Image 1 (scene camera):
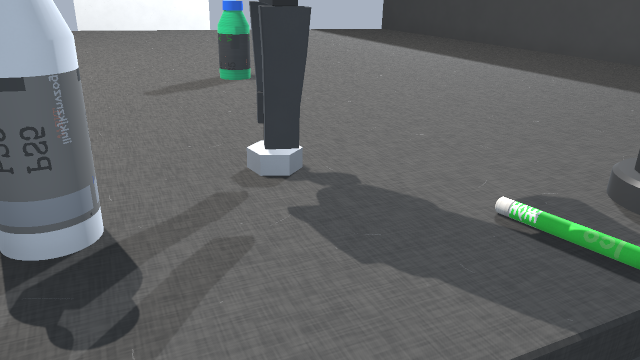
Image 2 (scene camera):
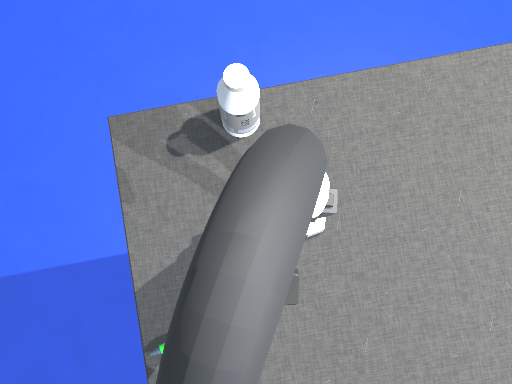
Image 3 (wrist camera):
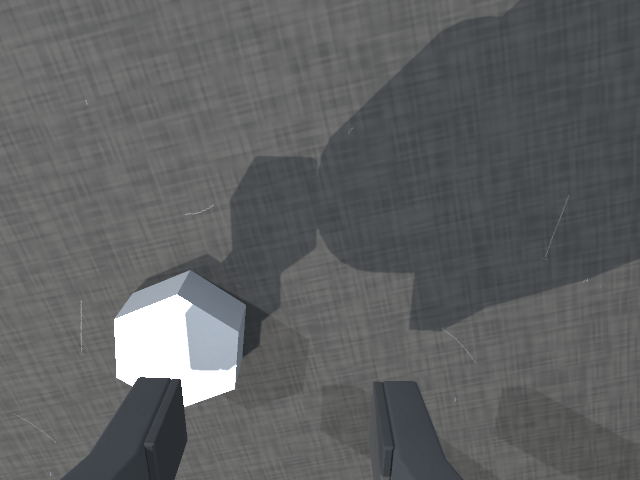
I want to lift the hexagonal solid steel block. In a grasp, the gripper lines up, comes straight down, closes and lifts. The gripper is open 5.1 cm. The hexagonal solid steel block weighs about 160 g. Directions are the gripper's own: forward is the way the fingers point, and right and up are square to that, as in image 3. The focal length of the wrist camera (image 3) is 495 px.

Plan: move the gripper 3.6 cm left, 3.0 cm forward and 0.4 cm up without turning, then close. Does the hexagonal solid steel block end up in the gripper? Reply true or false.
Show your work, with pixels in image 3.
Open fingertips: (96, 334) and (253, 336)
Their height above the table: 0.8 cm
Way in: clear.
The fingers overlap it by 0.8 cm from their tips.
Width at the pads: 3.8 cm
Once gripped, the pads press on it head-on.
Weight: about 160 g
Center of mass: (183, 340), 0.2 cm horizontally from the middle of where it's gripped
The pads can hold that.
Answer: true
